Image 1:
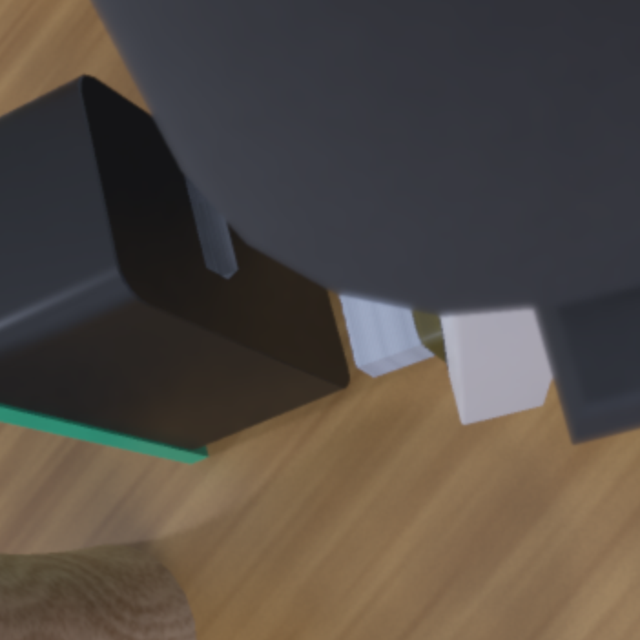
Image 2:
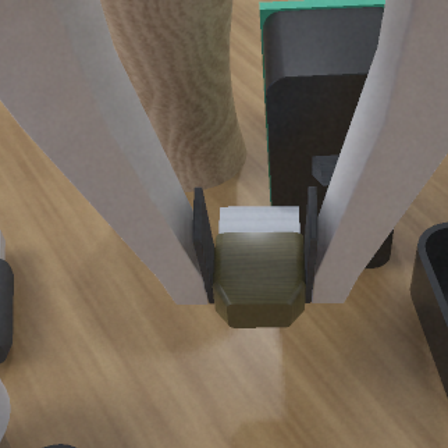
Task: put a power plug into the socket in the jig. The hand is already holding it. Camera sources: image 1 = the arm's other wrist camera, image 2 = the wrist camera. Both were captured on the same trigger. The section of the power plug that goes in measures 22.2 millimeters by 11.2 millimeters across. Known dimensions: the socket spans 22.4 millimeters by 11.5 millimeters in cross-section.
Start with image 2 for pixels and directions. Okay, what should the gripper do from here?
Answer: Swing the power plug's back end 3 degrees nearer to the camera, pivoting on its tip. Move the power plug 27.7 mm to the right and 2.7 mm further from the camera. Then guide it straight in.
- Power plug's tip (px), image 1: [355, 315]
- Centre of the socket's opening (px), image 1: [211, 221]
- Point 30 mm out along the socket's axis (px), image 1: [358, 153]
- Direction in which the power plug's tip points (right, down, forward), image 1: [-0.93, 0.32, 0.19]
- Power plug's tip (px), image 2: [260, 220]
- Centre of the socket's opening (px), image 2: [348, 169]
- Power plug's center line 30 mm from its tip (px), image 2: [259, 301]
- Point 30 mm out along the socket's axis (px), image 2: [359, 237]
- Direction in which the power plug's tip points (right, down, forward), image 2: [-0.02, -0.81, 0.58]
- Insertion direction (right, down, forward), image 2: [-0.05, -0.78, 0.62]
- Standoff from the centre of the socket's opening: 21.7 mm
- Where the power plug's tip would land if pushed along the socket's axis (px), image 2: [258, 172]
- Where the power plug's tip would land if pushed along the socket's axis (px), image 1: [243, 362]
